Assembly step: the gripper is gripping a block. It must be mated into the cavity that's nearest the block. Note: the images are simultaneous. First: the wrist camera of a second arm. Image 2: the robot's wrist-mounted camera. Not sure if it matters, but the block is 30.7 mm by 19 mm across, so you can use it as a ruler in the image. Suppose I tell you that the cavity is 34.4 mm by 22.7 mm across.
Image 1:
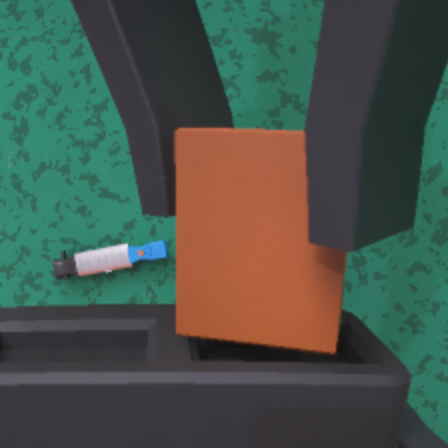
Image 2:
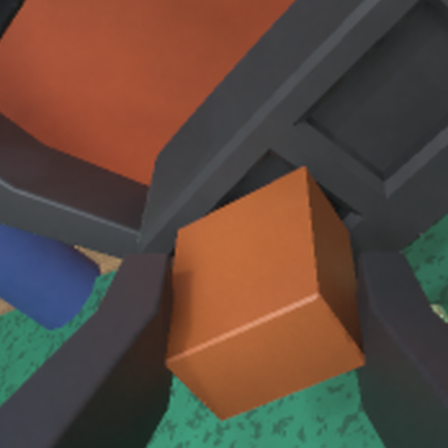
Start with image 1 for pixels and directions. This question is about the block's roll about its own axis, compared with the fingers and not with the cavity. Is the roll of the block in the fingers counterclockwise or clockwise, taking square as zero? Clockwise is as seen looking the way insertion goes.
Counterclockwise
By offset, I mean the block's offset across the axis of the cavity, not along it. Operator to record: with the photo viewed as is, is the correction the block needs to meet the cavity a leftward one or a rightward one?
Rightward
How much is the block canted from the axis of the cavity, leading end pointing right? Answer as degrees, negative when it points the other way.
1
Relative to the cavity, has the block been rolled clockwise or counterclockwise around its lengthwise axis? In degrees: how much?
Clockwise, 19°
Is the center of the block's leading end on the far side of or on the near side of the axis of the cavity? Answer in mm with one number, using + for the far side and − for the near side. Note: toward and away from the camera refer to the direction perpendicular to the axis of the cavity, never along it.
-3
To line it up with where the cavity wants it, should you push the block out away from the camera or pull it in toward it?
Push out
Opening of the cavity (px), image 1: [279, 338]
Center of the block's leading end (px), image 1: [262, 330]
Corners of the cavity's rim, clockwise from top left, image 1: [194, 321], [341, 324], [373, 360], [200, 357]
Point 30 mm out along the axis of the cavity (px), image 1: [288, 195]
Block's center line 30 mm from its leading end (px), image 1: [269, 182]
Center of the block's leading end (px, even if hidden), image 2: [263, 229]
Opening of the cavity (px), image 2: [260, 239]
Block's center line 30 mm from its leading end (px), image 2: [264, 325]
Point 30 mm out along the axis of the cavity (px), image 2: [260, 335]
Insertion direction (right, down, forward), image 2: [-0.01, -0.68, 0.73]
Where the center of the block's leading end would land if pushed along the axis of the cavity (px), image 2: [263, 222]
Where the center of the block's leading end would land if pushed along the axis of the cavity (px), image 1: [261, 342]
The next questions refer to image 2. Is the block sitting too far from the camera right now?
No
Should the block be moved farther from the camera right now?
Yes
